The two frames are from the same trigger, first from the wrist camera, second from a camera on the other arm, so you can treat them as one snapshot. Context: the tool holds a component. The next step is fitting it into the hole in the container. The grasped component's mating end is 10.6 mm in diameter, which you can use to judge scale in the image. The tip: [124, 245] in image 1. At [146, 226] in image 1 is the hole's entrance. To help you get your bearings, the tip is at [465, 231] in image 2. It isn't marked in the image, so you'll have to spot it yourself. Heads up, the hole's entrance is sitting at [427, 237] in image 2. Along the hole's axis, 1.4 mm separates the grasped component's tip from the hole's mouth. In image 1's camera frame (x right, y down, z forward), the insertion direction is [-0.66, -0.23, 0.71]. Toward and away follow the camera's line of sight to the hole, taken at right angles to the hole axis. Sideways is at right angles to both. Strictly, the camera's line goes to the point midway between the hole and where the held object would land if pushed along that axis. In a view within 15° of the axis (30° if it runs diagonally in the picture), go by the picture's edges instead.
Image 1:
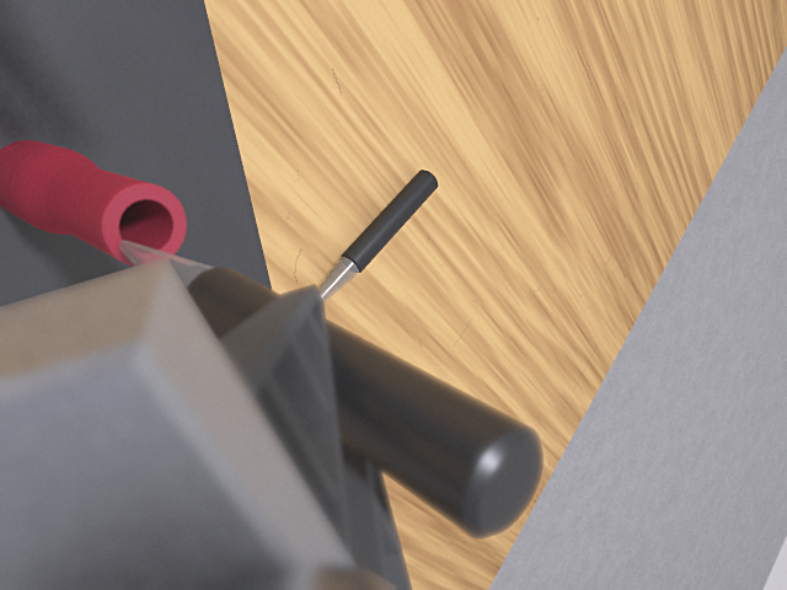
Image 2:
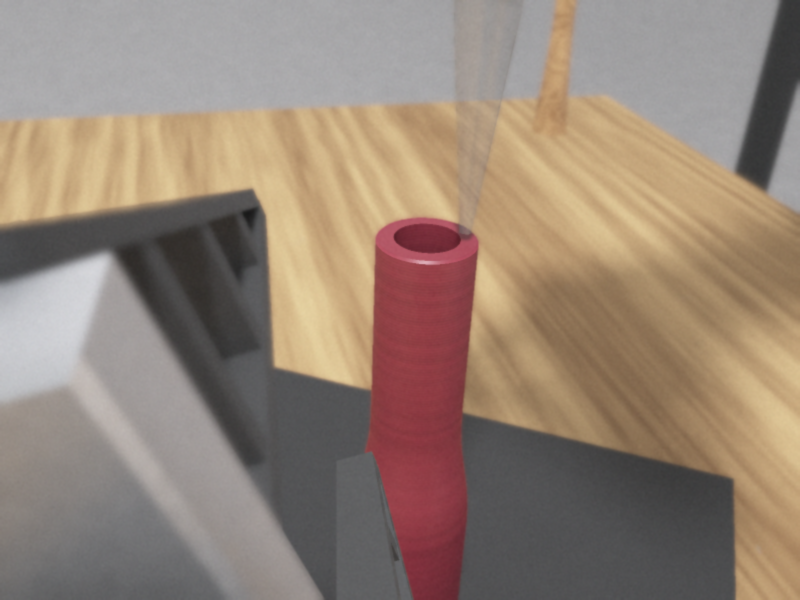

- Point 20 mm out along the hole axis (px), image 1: [189, 243]
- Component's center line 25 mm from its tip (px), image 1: [180, 280]
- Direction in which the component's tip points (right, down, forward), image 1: [-0.67, -0.29, 0.68]
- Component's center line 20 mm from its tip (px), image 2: [477, 111]
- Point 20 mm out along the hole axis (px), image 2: [434, 121]
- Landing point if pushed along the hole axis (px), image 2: [464, 239]
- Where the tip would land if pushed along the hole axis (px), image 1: [121, 244]
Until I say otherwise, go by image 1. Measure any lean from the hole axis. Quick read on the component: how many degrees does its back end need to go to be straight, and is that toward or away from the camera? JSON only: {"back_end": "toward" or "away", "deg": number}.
{"back_end": "toward", "deg": 3}
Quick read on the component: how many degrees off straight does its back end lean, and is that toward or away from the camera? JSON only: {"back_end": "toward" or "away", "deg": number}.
{"back_end": "away", "deg": 3}
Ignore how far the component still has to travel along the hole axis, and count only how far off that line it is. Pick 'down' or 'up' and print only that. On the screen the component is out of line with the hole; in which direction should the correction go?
up
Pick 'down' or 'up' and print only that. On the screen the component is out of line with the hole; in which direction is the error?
down
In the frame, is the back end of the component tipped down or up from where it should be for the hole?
down
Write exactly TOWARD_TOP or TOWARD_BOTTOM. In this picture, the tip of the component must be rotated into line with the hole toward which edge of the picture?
TOWARD_BOTTOM
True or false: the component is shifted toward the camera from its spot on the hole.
True
